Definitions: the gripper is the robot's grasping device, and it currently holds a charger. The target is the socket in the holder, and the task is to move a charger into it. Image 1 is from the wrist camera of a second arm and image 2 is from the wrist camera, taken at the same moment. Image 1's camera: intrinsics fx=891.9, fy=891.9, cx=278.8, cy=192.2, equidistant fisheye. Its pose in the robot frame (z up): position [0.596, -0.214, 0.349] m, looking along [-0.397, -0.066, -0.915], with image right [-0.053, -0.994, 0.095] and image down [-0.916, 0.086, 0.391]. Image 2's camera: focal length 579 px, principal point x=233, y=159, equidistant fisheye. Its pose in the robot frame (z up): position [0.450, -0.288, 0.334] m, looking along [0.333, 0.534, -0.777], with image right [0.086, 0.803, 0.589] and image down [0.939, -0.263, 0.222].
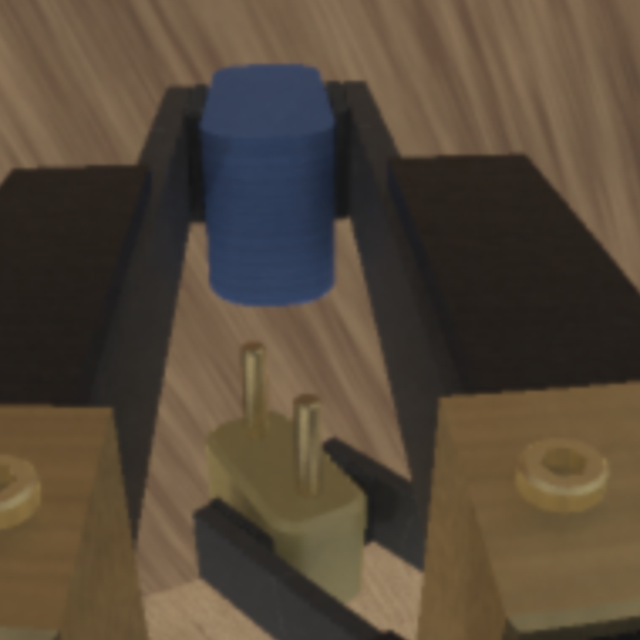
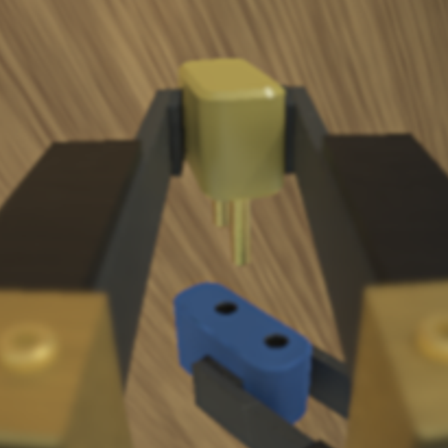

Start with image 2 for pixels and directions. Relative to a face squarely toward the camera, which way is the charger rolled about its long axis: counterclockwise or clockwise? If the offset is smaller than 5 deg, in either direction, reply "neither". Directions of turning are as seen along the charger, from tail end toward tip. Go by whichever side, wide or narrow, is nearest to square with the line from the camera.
counterclockwise

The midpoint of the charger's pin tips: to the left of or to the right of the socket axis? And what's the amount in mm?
4 mm left

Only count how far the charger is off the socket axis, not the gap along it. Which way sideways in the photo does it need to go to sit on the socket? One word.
right

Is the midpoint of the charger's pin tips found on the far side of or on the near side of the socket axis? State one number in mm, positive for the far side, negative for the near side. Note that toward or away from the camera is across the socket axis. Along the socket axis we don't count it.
2

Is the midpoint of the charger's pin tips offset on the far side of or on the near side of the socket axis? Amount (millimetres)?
2 mm to the far side

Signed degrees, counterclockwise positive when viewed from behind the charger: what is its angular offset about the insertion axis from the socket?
-26

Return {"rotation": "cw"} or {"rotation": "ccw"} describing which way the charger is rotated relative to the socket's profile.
{"rotation": "cw"}

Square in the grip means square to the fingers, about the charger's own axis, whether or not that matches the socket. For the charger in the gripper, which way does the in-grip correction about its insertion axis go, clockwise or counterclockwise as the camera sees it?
clockwise

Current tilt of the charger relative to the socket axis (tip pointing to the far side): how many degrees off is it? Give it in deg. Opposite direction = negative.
0

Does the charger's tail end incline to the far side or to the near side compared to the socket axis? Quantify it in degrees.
0 deg

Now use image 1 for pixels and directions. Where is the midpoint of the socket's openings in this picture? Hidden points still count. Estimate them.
x=262, y=251

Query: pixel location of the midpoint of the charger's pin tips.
x=278, y=371

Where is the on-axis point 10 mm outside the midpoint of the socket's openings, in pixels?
x=264, y=312

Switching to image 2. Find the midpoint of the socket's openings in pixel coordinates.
x=250, y=324

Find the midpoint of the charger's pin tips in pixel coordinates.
x=230, y=242

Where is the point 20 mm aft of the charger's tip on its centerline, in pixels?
x=228, y=164

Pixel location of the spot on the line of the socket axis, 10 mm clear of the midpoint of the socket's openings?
x=249, y=292

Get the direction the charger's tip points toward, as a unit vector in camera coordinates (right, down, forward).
[0.02, 0.93, 0.36]

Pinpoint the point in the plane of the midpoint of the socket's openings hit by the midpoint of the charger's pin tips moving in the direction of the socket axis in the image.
x=233, y=319

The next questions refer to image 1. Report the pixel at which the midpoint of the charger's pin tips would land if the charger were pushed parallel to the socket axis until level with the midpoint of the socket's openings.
x=275, y=238
